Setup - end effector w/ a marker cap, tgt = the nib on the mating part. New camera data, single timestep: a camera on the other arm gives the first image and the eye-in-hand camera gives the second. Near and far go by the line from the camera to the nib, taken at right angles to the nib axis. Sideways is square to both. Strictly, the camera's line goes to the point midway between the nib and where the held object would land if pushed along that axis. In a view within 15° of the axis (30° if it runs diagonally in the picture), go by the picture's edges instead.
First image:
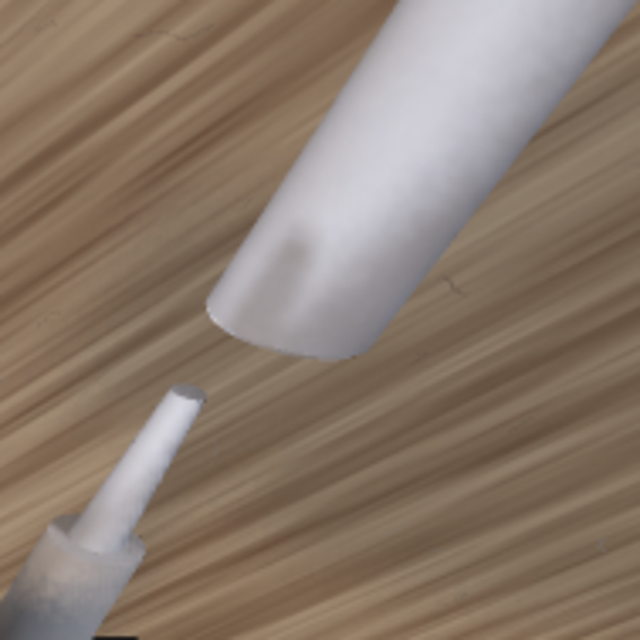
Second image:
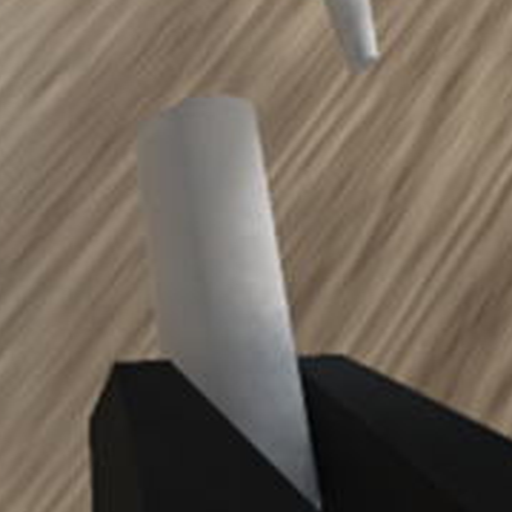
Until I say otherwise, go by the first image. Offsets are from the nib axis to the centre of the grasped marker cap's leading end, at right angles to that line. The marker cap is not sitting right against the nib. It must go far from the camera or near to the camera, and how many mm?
Near to the camera, by 11.2 mm.
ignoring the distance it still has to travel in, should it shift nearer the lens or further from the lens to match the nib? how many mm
nearer the lens, 11.2 mm
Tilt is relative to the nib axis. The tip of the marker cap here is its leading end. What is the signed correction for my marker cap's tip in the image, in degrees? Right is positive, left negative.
2°
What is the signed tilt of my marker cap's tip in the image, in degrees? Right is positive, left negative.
-2°
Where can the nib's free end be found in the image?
(189, 392)
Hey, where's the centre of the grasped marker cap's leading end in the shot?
(283, 327)
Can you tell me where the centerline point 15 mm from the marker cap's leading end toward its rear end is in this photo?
(495, 26)
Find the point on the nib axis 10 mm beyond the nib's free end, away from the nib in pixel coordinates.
(311, 198)
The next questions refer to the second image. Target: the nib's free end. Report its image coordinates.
(363, 65)
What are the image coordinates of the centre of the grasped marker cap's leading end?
(191, 129)
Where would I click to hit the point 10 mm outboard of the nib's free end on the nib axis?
(390, 176)
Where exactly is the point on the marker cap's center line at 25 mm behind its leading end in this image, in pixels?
(232, 402)
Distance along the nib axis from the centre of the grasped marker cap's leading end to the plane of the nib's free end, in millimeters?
0.3 mm
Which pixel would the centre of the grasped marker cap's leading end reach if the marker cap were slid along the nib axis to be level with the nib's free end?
(191, 126)
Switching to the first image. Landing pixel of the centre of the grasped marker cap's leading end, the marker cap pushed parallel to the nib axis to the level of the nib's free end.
(280, 332)
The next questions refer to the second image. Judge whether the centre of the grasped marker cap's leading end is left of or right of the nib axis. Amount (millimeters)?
left, 11.4 mm
